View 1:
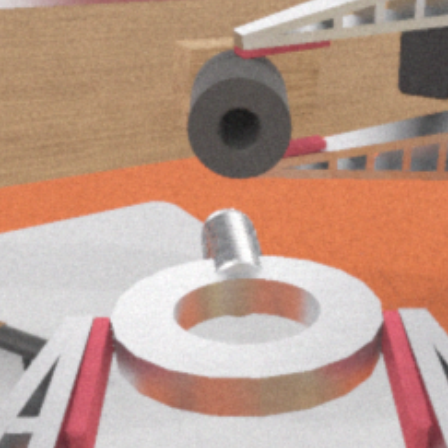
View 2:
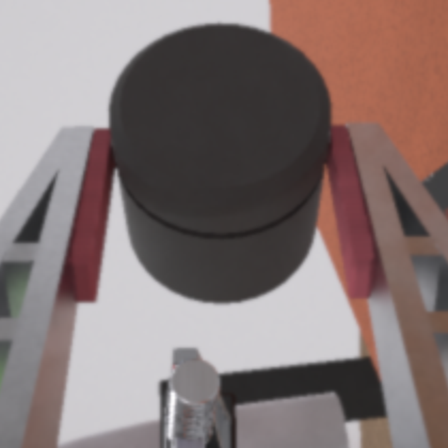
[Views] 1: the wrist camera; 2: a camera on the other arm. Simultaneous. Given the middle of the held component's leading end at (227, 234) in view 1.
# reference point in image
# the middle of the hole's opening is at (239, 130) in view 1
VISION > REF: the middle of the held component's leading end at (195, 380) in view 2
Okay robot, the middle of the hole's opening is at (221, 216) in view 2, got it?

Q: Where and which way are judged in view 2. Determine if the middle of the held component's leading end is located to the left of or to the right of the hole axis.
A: left

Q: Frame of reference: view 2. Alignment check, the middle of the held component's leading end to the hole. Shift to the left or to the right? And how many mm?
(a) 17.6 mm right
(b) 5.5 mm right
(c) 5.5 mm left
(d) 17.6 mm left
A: b

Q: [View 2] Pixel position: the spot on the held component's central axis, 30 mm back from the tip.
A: (187, 440)

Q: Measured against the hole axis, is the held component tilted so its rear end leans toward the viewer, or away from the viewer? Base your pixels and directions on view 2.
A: toward

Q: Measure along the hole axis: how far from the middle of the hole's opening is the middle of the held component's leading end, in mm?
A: 68.7 mm

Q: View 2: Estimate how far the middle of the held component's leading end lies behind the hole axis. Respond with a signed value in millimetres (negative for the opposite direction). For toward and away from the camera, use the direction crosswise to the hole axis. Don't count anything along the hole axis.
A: +2.6

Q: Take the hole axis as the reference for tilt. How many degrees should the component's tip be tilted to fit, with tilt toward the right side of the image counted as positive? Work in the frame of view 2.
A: -5°

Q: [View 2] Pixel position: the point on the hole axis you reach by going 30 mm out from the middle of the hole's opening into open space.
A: (223, 308)

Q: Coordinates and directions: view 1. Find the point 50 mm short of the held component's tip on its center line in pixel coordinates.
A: (257, 376)

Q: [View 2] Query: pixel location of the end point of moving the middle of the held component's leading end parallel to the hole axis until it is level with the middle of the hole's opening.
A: (180, 202)

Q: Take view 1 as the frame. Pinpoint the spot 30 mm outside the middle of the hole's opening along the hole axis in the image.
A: (240, 178)

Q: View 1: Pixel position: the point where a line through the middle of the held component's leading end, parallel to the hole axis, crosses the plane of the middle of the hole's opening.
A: (229, 107)

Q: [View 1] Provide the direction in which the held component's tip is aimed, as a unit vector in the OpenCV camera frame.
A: [-0.10, -0.48, 0.87]
